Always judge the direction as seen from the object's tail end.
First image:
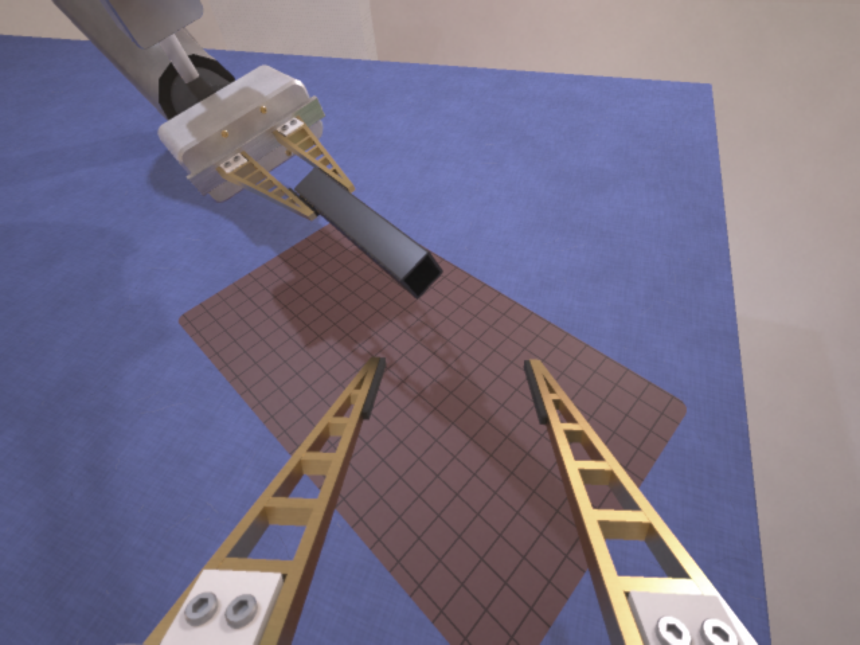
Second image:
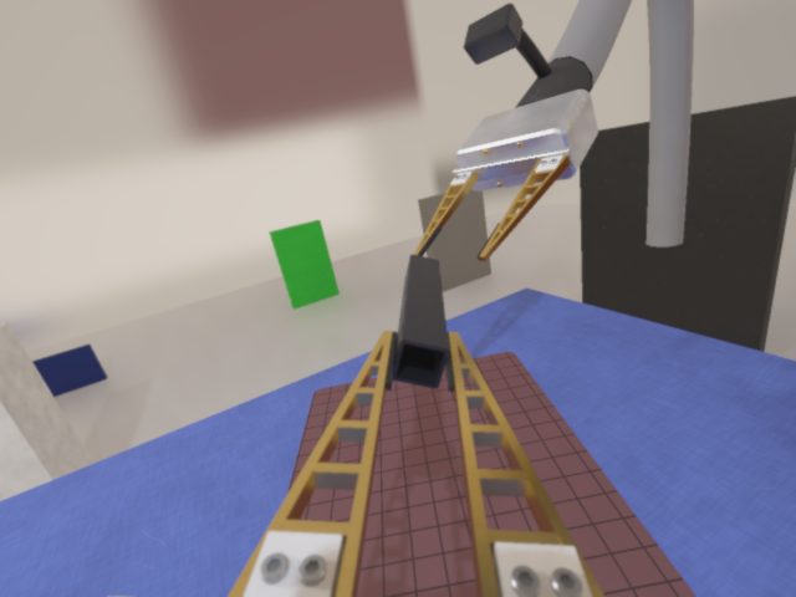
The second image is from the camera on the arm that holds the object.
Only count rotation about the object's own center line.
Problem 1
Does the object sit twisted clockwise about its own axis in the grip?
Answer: yes
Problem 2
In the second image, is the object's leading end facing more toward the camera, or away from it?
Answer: away
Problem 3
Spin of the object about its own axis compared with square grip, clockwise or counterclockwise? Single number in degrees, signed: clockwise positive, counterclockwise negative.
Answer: +12
